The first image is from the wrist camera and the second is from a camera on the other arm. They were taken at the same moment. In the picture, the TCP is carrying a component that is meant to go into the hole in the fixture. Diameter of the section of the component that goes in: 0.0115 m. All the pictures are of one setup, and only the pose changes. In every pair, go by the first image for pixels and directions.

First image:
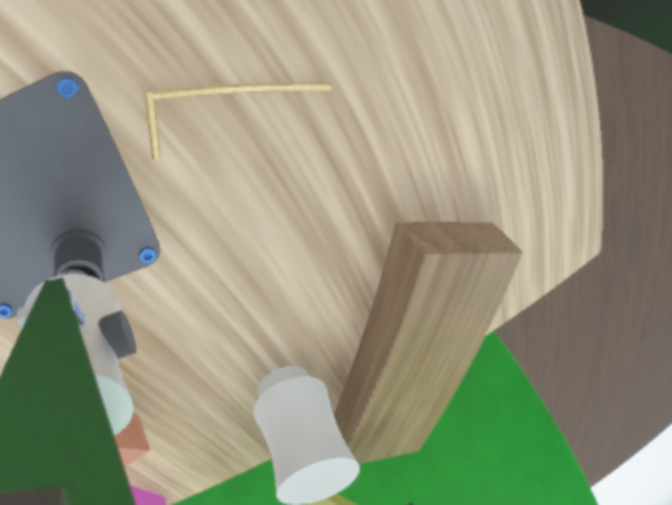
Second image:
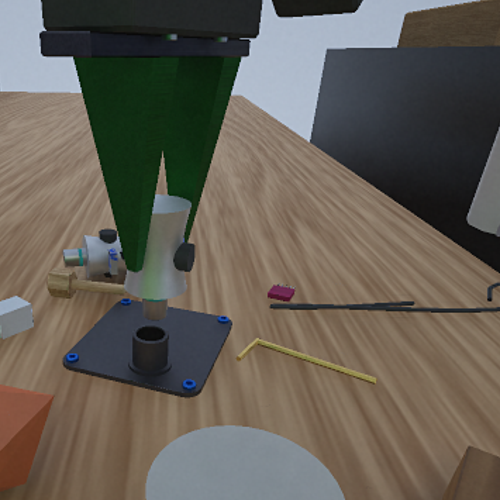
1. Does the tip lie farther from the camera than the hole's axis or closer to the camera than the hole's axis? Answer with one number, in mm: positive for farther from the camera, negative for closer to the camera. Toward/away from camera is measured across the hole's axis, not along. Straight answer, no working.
-5
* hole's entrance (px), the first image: (78, 282)

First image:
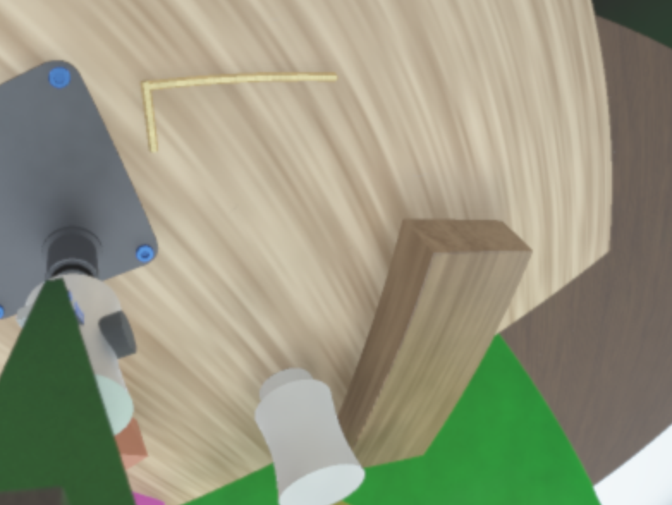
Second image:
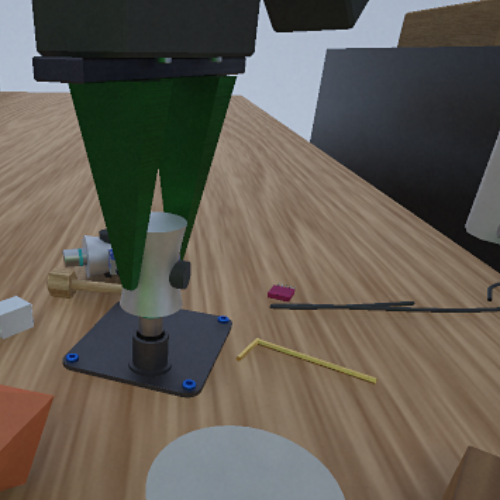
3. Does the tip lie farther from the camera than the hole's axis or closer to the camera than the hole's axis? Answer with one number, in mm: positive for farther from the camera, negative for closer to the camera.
0
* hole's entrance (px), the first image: (72, 281)
